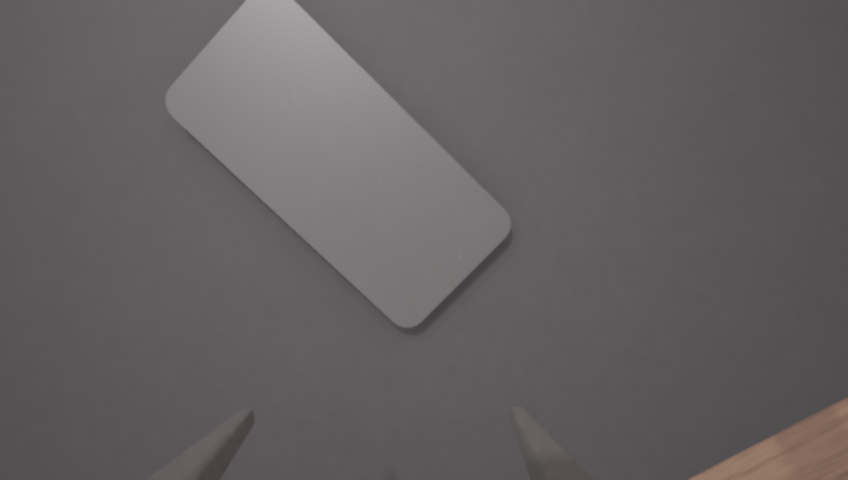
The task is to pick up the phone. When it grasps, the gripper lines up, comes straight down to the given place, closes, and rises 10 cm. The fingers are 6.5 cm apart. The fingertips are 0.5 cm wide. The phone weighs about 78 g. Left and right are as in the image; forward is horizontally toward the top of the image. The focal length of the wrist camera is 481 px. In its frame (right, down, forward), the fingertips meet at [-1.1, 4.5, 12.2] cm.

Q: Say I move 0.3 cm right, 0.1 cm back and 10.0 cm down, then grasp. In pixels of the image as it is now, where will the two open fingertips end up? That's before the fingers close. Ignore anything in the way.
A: [336, 310] and [477, 309]

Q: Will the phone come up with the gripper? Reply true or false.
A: false
